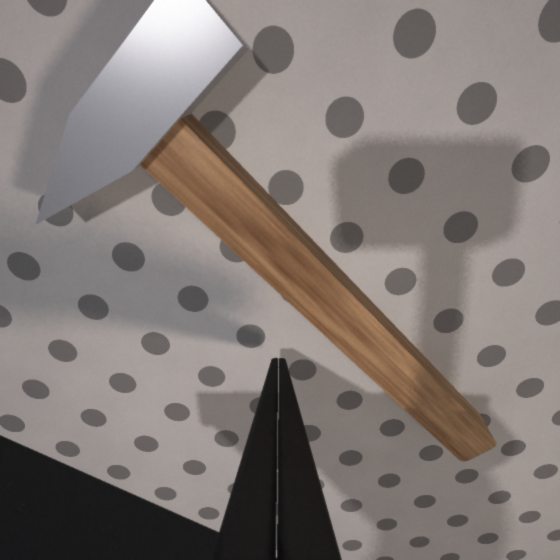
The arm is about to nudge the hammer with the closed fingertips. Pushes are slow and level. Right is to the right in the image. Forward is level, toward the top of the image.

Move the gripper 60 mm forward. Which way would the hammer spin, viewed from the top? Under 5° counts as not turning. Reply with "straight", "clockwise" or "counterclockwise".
counterclockwise

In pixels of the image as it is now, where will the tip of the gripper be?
[277, 221]
